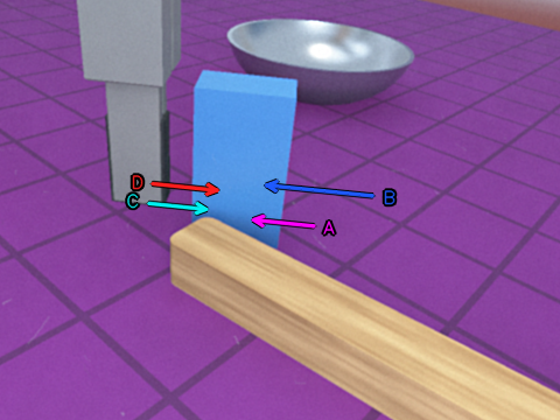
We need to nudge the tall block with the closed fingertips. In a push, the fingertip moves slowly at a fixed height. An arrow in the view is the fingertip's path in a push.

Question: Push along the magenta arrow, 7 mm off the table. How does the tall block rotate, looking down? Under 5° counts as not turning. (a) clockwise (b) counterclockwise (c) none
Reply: c

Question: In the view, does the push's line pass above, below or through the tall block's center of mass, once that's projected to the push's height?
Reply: Through it

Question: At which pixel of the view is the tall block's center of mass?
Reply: [241, 163]

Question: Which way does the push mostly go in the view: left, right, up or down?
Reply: left
